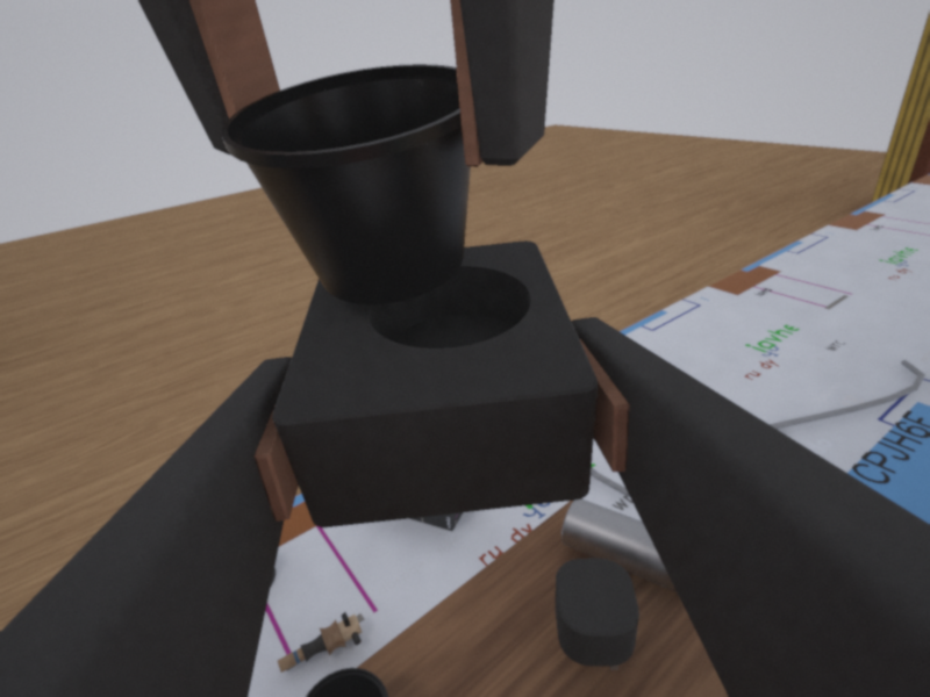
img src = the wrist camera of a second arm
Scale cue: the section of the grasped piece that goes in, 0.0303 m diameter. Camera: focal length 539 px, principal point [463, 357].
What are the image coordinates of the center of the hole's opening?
[449, 302]

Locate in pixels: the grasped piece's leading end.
[392, 261]

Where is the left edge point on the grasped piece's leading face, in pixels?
[321, 274]

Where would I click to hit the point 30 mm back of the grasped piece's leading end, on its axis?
[356, 113]

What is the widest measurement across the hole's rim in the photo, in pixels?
163 px

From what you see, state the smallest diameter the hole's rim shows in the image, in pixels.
80 px

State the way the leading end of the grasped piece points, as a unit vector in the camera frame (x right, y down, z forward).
[0.12, 0.74, 0.66]

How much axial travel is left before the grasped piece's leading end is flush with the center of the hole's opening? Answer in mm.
6.0 mm

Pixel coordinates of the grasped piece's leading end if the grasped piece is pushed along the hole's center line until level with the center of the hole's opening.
[396, 286]

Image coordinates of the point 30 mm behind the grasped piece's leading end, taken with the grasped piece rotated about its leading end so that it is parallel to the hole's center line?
[365, 107]

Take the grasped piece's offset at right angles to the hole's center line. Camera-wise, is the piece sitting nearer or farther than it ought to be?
farther

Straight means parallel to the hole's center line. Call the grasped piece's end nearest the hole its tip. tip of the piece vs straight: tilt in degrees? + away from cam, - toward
+6°

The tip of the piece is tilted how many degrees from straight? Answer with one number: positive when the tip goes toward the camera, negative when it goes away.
-6°

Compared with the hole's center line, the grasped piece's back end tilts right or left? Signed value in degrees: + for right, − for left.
-3

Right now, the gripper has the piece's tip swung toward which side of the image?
Right

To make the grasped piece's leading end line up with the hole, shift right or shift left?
Right
